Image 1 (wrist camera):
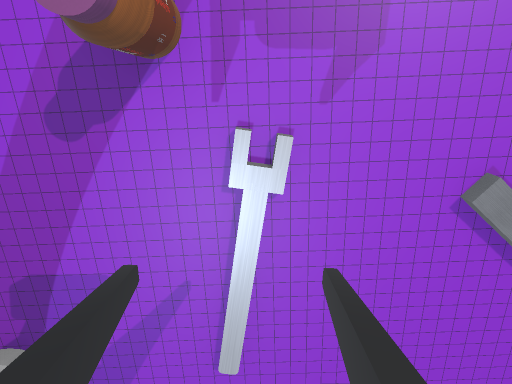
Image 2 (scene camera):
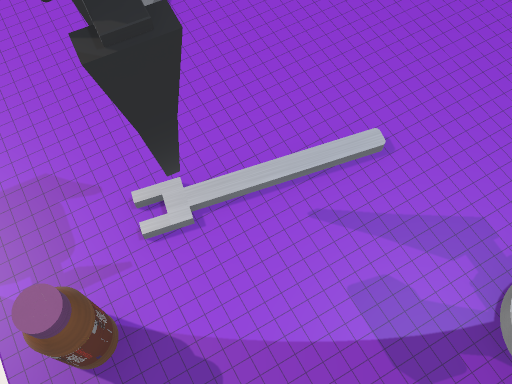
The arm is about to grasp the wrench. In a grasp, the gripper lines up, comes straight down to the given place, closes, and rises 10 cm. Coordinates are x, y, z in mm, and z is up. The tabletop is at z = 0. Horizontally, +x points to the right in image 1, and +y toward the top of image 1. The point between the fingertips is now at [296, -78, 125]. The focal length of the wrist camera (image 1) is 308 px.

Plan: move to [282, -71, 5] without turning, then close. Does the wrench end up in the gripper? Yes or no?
No
